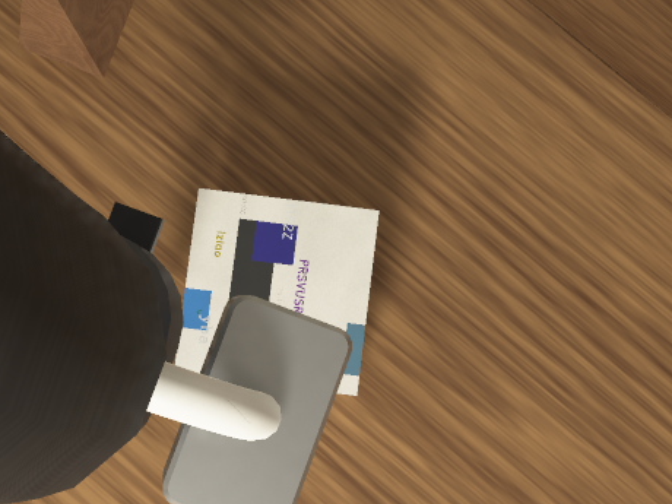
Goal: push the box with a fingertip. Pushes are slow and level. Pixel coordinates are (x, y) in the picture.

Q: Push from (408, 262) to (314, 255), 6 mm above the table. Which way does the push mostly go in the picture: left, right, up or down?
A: left

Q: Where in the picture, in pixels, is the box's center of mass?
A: (279, 295)

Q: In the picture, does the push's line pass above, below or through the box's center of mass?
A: Above it

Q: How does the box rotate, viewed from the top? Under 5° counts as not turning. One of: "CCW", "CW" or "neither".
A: CCW
